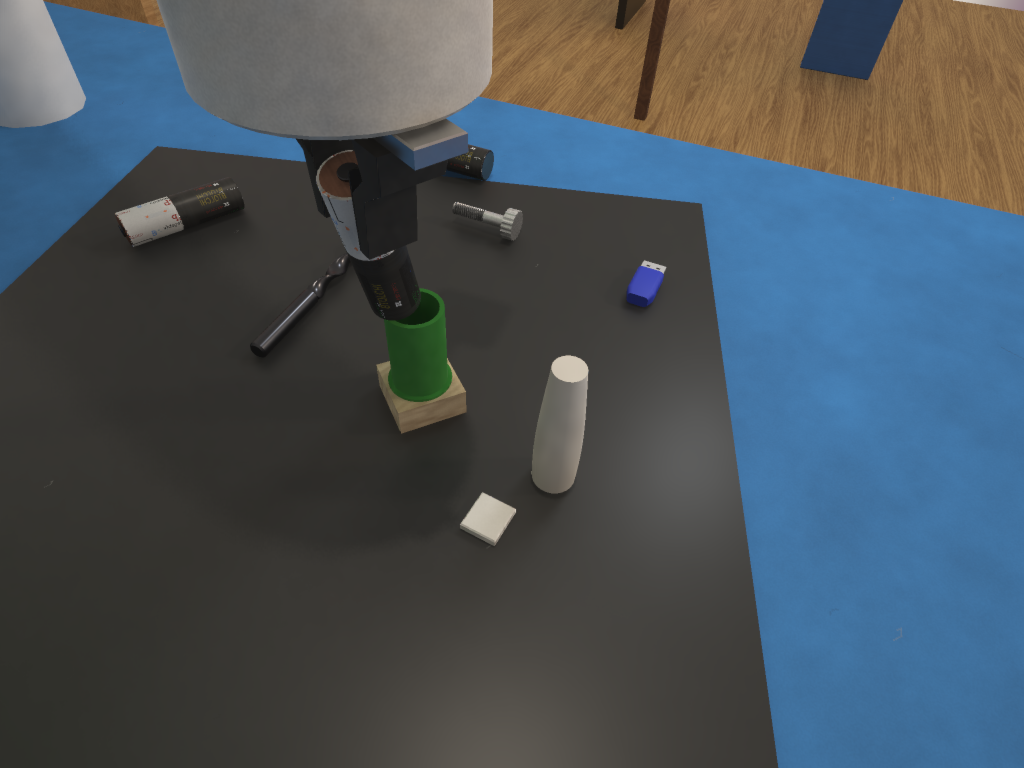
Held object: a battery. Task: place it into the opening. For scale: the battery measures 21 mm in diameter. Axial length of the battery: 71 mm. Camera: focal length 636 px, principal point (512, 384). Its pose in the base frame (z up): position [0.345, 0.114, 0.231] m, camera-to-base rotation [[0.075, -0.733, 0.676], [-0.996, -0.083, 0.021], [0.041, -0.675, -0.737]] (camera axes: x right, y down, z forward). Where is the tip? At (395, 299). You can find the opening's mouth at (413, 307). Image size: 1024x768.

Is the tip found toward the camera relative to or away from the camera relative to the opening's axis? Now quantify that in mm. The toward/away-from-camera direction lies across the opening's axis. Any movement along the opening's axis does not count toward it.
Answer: Toward, 3.3 mm

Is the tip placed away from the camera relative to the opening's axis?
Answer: No

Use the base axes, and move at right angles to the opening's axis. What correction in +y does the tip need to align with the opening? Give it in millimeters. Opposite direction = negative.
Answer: -6.0

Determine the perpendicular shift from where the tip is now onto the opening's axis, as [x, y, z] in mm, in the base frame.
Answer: [5.0, -6.0, 0.0]

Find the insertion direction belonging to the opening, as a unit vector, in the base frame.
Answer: [0.00, 0.00, -1.00]

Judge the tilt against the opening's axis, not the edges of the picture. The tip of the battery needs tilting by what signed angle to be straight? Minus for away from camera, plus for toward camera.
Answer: +15°

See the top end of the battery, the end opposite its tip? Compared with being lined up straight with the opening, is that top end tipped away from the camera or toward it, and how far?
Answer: Toward the camera, 15 degrees.

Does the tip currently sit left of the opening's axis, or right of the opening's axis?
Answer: Left

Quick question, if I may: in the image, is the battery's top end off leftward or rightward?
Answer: It is off 8° leftward.

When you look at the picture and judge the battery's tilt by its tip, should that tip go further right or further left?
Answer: The tip should go further left.

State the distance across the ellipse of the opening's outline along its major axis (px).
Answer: 52 px

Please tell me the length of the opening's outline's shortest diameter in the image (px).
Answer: 34 px

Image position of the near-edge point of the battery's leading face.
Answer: (398, 320)

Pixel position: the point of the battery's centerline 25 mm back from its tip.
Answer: (381, 261)

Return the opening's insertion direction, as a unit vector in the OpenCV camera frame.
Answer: [-0.04, 0.67, 0.74]

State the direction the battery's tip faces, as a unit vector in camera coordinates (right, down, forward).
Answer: [0.04, 0.44, 0.90]

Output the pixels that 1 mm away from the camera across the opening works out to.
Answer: 1.5

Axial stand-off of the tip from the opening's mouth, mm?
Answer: 8.1 mm

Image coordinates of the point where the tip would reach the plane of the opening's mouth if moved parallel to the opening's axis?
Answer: (397, 314)
